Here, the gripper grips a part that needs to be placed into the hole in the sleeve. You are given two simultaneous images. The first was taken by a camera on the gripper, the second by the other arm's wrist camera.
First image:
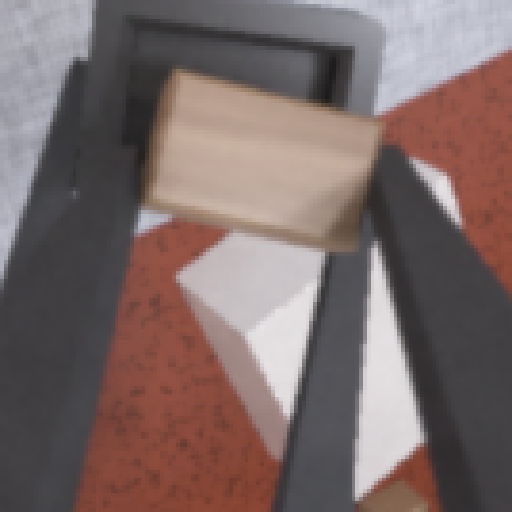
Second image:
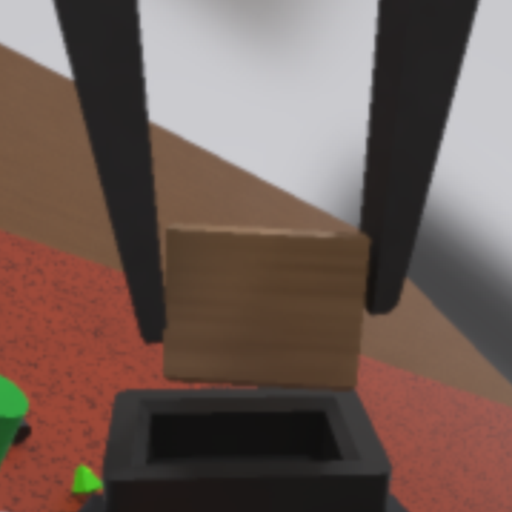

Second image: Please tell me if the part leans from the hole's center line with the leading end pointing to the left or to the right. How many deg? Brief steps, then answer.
Leading end at [260, 382]
20 mm back along its center line: [268, 243]
If it were straight, that would be at [263, 246]
The difference has a component of 5.3 px to the right
At about 7.03 px/mm, that's 5.3 / 7.03 = 0.8 mm
Its tail end leans asin(0.8 / 20) = 2° that way, so its leading end points to the left
So: Left, 2°
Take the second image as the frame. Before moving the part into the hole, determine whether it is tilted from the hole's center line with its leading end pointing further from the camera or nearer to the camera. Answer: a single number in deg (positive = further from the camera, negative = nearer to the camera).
-18
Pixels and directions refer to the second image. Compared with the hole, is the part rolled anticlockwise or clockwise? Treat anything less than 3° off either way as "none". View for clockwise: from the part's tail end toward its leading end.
Clockwise
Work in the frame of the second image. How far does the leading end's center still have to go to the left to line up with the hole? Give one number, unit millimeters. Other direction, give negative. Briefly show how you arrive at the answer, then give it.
Leading end at [260, 382], hole at [242, 427]
Gap along the axis ≈ 10.8 mm
Pushed straight in, it lands at [258, 445]
Its miss has a component of 16.7 px to the right
Scale that way ≈ 6.1 px/mm
Offset = 16.7 / 6.1 = 2.7 mm
So: +2.7
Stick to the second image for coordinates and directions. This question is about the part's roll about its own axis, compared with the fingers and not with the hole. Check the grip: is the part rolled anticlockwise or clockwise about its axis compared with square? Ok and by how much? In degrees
Clockwise, 13°
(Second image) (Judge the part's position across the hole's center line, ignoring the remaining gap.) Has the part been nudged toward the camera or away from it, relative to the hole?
Toward it
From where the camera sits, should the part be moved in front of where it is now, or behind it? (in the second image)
behind
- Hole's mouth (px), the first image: [229, 112]
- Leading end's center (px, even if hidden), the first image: [241, 172]
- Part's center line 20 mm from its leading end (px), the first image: [265, 161]
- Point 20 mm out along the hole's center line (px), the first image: [235, 137]
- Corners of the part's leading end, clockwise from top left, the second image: [169, 381], [181, 374], [340, 383], [349, 392]
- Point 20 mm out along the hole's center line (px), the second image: [243, 309]
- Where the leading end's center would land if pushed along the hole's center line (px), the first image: [237, 157]
